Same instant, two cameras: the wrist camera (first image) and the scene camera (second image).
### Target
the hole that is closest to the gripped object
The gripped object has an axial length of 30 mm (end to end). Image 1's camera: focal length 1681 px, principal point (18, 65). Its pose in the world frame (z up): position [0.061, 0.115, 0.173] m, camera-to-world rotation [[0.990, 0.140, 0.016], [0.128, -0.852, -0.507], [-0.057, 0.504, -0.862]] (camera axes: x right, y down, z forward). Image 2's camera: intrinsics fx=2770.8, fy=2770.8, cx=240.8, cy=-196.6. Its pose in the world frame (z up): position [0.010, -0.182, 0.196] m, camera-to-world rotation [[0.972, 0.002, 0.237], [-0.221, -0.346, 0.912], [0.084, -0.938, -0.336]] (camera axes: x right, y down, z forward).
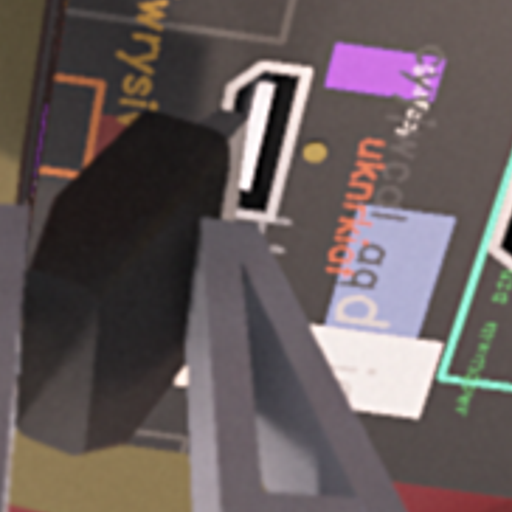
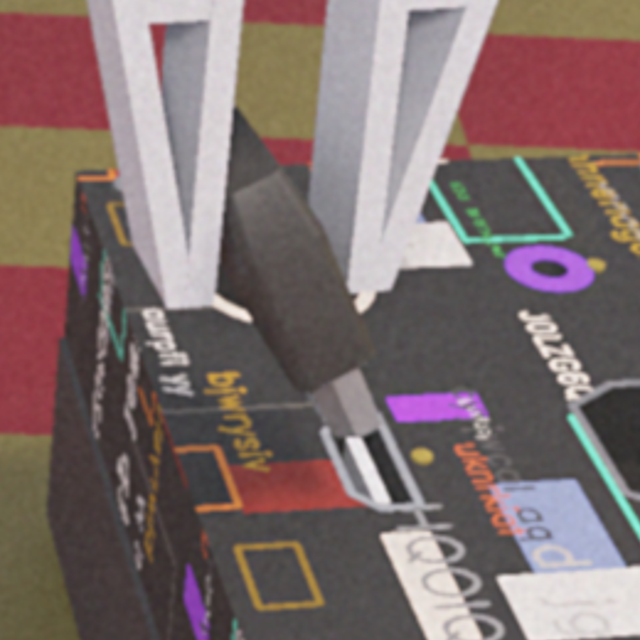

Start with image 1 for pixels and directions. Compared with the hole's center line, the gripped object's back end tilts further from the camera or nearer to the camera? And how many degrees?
8 degrees nearer

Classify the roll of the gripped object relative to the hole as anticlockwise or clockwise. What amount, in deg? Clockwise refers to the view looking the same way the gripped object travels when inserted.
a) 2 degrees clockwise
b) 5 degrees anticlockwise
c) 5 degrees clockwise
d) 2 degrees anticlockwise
b

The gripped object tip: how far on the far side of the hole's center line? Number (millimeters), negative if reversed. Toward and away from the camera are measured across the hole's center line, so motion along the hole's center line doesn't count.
-1.1

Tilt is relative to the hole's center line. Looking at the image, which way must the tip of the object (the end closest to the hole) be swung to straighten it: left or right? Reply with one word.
left

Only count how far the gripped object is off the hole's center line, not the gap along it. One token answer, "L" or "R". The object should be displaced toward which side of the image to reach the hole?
R

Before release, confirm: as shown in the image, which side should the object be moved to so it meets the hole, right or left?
Right
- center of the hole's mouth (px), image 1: (254, 141)
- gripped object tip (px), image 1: (216, 179)
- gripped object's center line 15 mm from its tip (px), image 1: (142, 264)
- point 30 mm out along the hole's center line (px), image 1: (280, 365)
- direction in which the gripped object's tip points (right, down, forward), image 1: [0.48, -0.39, 0.79]
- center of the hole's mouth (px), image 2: (368, 461)
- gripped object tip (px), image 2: (337, 400)
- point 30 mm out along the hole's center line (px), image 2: (400, 183)
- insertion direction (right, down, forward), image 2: [-0.08, 0.94, 0.34]
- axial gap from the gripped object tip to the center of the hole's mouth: 6.9 mm
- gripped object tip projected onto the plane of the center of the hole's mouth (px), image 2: (330, 463)
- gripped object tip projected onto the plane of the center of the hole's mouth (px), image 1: (212, 135)
